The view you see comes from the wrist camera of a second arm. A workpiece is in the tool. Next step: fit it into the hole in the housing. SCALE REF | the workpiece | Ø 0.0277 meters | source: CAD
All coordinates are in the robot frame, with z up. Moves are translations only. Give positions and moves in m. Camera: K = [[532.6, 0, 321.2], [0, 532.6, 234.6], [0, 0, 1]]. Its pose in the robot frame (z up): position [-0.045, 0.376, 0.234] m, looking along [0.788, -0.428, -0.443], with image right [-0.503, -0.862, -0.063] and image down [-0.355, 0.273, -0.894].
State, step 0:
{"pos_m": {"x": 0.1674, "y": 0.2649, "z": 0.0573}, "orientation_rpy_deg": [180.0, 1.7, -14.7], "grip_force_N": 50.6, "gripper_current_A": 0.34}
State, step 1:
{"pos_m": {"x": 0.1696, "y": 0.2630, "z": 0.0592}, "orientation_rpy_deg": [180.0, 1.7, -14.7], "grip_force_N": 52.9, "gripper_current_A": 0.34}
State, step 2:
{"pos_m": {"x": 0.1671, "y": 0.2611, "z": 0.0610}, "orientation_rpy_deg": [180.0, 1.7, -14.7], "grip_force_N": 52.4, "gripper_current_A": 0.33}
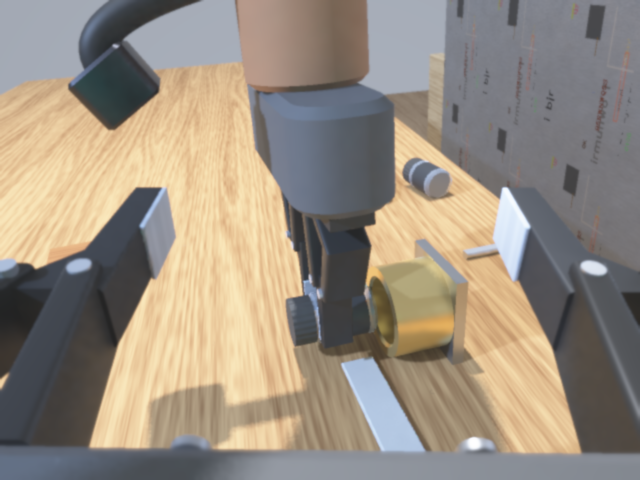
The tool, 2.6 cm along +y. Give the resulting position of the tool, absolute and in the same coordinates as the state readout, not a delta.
{"x": 0.1671, "y": 0.2871, "z": 0.0610}
